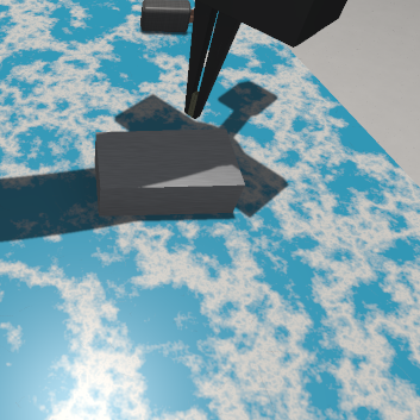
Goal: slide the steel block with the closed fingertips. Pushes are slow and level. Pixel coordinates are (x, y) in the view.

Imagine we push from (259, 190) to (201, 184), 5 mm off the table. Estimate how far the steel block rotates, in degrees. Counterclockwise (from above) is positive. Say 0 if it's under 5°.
0
